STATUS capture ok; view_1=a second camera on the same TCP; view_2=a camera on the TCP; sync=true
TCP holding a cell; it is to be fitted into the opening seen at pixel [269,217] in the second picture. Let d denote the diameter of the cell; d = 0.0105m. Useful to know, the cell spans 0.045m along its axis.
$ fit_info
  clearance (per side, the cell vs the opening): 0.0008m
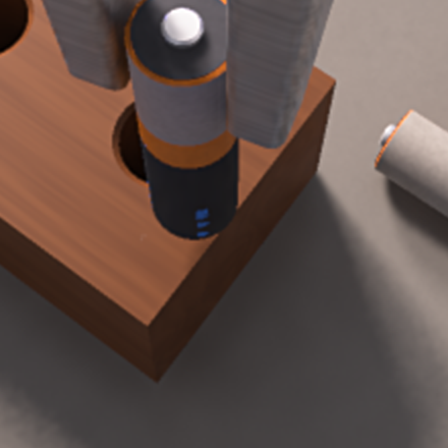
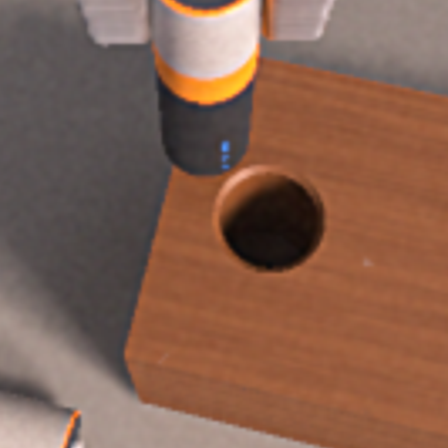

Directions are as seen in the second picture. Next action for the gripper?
Shift the cell 7.9 mm right and 7.8 mm toward the camera. Then push it straight in.

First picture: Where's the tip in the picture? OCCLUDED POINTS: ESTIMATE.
(194, 199)

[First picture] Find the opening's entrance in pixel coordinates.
(165, 140)

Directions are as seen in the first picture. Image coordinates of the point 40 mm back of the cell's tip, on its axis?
(184, 51)

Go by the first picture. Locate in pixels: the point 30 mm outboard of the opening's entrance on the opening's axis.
(156, 33)

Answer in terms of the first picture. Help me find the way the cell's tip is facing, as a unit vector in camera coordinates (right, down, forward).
[0.04, 0.42, 0.91]

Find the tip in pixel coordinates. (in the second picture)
(205, 136)

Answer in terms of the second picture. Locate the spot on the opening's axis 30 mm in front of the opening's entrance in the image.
(278, 130)

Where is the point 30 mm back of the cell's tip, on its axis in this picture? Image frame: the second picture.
(205, 29)

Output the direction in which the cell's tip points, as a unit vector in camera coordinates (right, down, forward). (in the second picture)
[0.01, 0.43, 0.90]

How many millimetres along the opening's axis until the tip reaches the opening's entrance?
6.6 mm

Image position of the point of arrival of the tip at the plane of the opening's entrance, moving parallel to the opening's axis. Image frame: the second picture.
(206, 155)

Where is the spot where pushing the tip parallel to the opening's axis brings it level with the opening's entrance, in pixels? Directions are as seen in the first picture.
(195, 217)
